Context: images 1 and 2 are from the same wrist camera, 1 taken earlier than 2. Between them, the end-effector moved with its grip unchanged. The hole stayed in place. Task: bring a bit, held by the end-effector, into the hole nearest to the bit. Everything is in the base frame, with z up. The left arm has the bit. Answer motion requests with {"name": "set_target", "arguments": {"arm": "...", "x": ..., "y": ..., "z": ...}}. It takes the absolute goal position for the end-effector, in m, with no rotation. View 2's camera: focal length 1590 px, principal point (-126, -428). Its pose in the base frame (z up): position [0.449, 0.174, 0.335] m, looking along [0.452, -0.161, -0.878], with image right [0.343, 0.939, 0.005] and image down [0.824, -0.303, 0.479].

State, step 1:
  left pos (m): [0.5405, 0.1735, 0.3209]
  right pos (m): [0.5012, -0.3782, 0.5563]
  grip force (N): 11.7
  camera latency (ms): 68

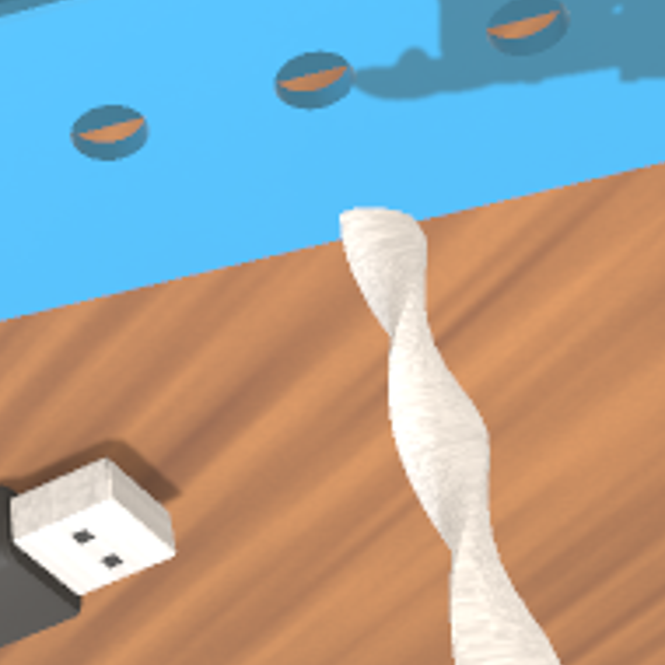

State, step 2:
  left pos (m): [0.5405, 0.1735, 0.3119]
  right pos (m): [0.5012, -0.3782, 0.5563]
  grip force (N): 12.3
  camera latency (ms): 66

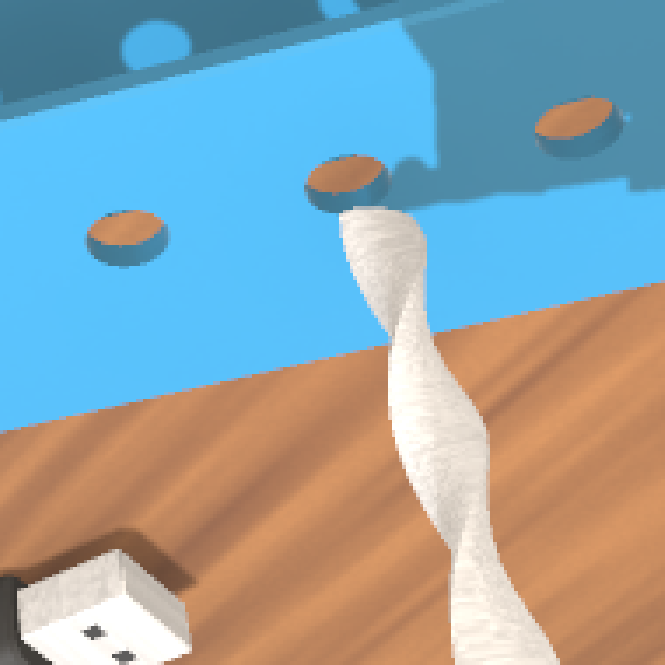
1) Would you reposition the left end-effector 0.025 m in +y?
{"name": "set_target", "arguments": {"arm": "left", "x": 0.5405, "y": 0.1985, "z": 0.3119}}
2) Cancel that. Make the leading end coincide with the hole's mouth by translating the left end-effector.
{"name": "set_target", "arguments": {"arm": "left", "x": 0.5395, "y": 0.1724, "z": 0.3096}}
